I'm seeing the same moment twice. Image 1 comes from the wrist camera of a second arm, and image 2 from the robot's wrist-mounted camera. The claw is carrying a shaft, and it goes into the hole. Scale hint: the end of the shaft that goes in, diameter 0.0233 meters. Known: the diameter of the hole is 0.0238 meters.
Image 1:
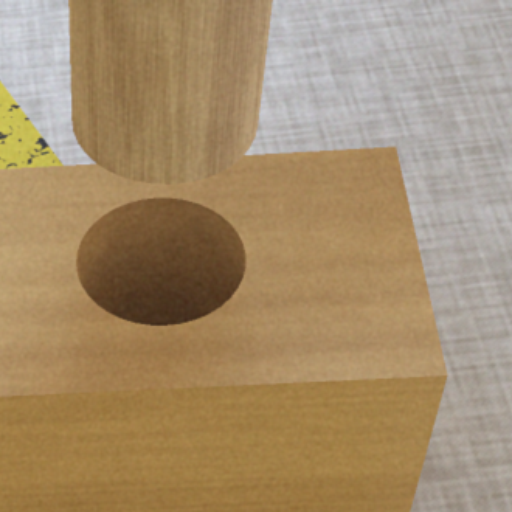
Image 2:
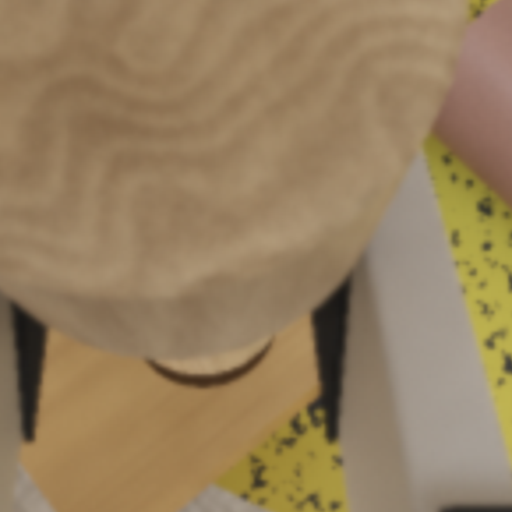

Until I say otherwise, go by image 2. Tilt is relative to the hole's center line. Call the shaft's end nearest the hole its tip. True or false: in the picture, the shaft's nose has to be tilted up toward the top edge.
False

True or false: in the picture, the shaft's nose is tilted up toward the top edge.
True

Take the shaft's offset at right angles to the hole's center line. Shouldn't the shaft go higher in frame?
Yes

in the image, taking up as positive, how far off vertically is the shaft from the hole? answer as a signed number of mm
-1 mm
